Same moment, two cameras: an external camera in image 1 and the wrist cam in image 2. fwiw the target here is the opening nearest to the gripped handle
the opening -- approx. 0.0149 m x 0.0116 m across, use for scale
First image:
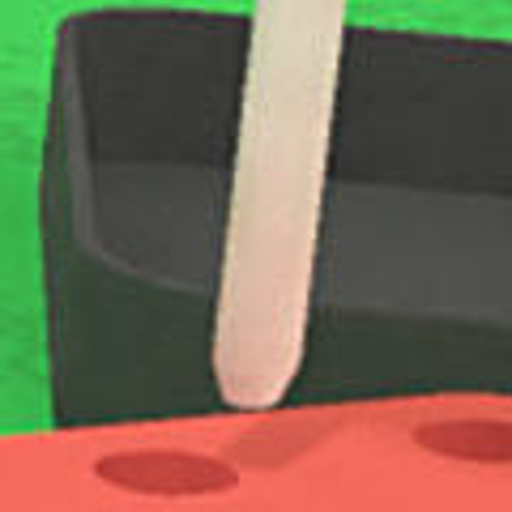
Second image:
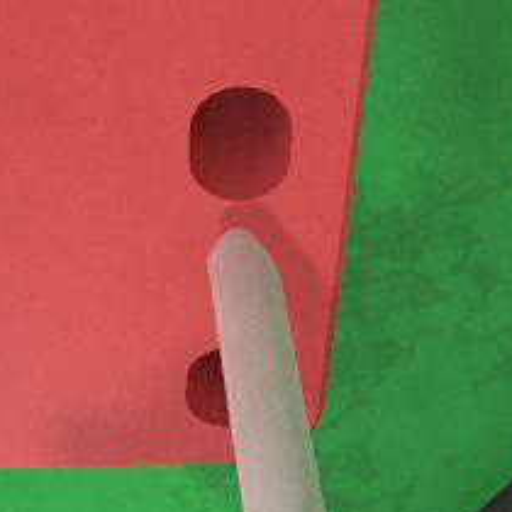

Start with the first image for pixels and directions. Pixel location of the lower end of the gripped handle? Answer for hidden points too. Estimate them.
(251, 399)

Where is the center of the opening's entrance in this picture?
(166, 472)

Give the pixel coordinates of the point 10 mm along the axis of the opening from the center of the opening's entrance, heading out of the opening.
(178, 375)

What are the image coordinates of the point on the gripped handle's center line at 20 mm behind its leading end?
(275, 202)

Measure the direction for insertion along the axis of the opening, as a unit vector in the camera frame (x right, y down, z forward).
[-0.08, 0.95, 0.29]

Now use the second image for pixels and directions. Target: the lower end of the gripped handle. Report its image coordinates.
(240, 248)

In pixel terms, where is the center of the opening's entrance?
(240, 146)

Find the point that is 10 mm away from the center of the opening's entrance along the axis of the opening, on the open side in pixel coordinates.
(247, 201)

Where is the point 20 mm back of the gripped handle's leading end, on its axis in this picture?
(261, 372)

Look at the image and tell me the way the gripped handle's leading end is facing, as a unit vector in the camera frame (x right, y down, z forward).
[-0.15, -0.81, 0.57]

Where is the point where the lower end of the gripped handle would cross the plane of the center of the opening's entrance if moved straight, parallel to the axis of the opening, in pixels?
(236, 210)

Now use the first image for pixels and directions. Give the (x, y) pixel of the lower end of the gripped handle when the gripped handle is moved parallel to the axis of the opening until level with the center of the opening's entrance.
(242, 465)

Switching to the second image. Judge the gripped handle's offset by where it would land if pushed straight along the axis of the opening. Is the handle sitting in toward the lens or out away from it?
out

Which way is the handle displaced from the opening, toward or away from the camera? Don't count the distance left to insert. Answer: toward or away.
away

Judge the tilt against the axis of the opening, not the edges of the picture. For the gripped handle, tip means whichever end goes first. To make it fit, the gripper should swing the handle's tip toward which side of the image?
Right

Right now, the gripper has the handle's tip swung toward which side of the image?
Left

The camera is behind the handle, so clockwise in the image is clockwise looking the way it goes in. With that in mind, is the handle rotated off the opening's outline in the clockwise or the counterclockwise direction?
It's rotated off in the counterclockwise direction.

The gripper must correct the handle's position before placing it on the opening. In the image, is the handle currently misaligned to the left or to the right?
To the left

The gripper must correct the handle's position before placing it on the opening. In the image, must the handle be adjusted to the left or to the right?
To the right

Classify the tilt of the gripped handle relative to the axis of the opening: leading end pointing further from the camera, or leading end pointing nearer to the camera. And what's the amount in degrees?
nearer, 1 deg

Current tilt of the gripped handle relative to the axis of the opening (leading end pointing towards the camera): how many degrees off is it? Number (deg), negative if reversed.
+1
